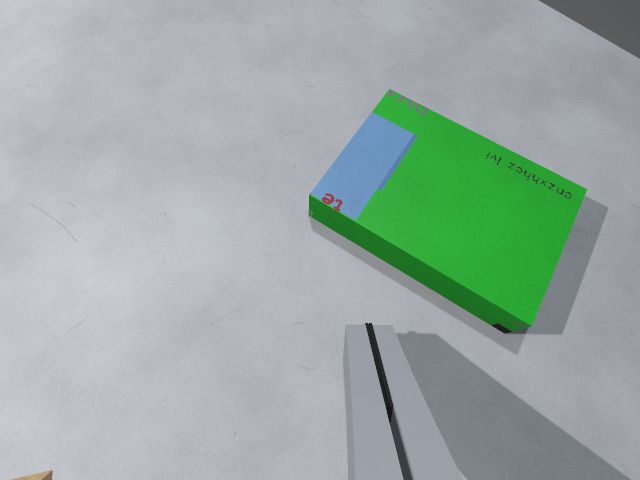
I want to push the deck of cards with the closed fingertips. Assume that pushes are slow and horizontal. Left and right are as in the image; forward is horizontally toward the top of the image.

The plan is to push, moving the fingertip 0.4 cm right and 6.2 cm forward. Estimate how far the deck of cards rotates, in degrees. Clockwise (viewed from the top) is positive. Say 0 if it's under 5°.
31

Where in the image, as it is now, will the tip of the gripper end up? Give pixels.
[368, 180]

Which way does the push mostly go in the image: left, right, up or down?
up

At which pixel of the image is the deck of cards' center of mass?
[443, 202]

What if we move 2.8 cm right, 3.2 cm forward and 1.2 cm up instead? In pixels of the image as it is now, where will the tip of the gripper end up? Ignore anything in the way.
[449, 239]
